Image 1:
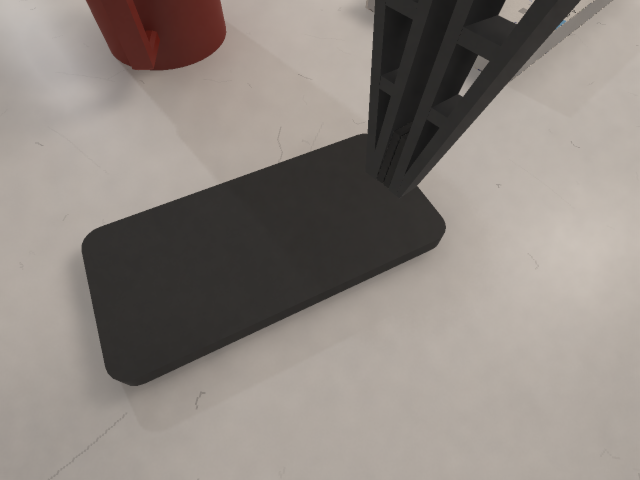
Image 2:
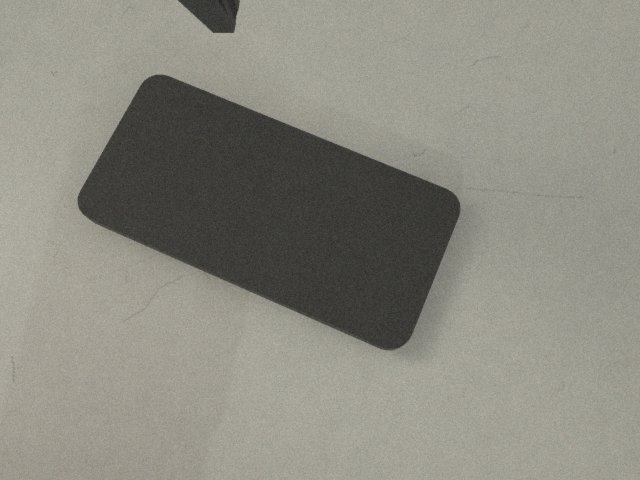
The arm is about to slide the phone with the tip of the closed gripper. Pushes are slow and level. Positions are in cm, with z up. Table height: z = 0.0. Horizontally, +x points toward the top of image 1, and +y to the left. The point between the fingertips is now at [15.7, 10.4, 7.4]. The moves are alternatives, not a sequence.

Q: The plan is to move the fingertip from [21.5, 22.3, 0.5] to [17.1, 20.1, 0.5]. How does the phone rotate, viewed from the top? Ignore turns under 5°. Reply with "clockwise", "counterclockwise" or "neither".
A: counterclockwise

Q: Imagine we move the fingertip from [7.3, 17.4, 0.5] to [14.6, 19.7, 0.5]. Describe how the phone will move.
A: It slides, and turns clockwise by about 20° (seen from above).

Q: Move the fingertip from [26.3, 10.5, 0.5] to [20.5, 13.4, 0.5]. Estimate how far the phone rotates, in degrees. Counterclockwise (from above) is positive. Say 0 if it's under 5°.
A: -15

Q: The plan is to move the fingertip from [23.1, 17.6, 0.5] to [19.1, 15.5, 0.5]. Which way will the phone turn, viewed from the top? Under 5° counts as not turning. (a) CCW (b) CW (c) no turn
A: c

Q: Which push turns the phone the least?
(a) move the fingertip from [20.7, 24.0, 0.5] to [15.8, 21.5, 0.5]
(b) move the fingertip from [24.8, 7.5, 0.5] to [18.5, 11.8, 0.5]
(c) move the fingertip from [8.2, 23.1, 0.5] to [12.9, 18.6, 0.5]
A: (c)

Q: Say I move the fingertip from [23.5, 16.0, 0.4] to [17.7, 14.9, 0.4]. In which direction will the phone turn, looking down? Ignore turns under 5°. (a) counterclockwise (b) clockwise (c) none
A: c

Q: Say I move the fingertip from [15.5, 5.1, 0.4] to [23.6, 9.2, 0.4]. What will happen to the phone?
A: It slides, and turns counterclockwise by about 35° (seen from above).
